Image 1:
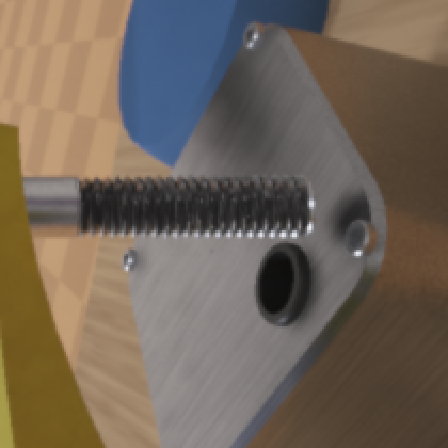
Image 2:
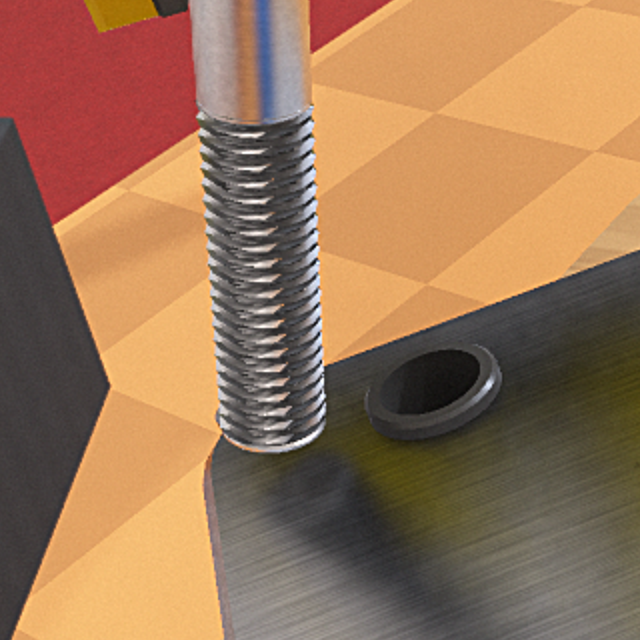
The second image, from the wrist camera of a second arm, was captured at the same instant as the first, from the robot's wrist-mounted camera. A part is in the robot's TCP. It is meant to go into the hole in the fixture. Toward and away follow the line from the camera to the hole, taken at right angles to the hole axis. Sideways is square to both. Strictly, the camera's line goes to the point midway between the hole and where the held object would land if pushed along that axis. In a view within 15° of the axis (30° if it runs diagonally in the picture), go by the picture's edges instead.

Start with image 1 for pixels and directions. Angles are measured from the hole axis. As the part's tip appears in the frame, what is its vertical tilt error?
Tip tilted up
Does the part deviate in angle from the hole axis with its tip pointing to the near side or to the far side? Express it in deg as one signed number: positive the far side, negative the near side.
-12
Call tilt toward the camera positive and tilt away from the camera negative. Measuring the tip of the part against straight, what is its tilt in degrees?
+12°
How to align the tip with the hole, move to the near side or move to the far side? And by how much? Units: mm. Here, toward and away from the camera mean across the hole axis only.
8.3 mm to the far side
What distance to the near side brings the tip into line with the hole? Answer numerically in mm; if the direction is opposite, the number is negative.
-8.3
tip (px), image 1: (305, 206)
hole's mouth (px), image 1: (276, 282)
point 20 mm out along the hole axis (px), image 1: (159, 256)
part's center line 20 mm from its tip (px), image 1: (171, 206)
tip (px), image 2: (273, 425)
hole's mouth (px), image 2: (429, 381)
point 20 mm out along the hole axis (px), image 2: (360, 214)
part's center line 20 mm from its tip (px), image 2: (263, 244)
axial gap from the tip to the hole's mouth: 2.4 mm
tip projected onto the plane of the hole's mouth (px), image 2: (282, 444)
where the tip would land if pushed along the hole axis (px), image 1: (320, 210)
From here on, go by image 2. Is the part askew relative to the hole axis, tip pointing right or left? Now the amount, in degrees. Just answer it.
18 degrees left
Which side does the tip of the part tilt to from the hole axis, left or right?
left
